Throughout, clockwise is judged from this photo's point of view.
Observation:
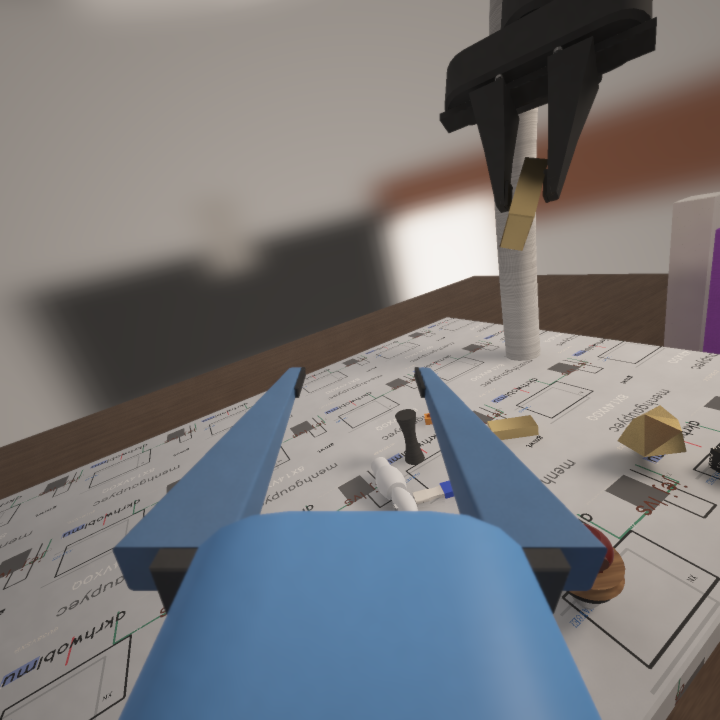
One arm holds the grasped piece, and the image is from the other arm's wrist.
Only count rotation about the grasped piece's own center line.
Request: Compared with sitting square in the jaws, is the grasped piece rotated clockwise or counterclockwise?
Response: clockwise

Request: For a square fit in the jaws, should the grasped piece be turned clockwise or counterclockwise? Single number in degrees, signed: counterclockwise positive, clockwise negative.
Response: 25
